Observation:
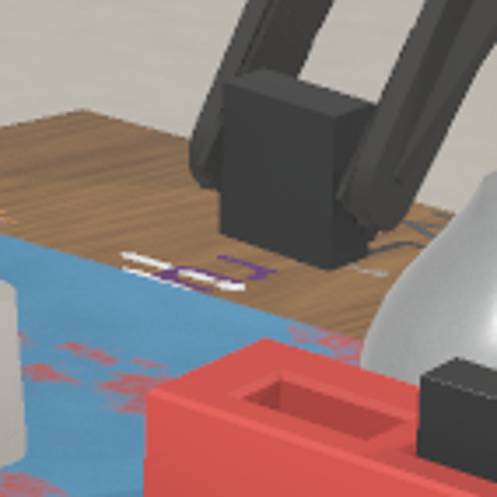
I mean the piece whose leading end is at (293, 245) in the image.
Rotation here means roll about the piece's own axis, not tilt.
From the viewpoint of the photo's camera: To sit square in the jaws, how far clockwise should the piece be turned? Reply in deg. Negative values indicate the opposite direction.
-9
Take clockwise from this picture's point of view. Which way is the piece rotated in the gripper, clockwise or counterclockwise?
Clockwise
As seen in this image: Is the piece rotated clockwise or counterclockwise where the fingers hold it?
Clockwise
